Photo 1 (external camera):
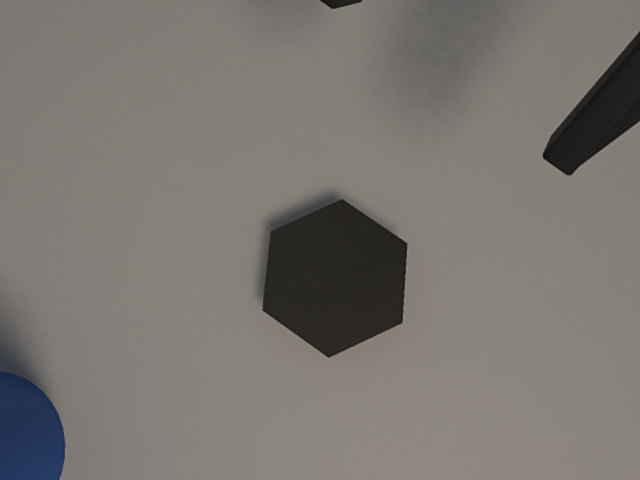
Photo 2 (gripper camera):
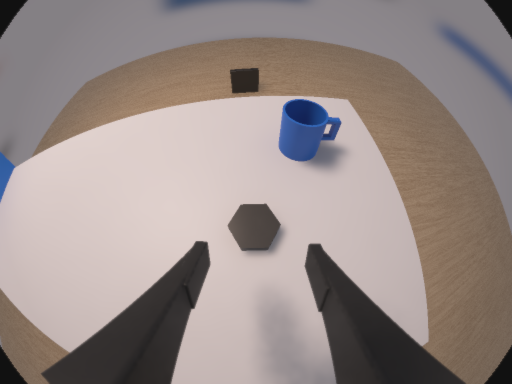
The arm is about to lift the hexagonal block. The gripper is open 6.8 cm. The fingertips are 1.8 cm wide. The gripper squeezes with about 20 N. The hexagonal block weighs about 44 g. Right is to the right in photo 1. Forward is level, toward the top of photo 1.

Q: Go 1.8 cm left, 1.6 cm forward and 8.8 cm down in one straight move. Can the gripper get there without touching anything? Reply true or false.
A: true
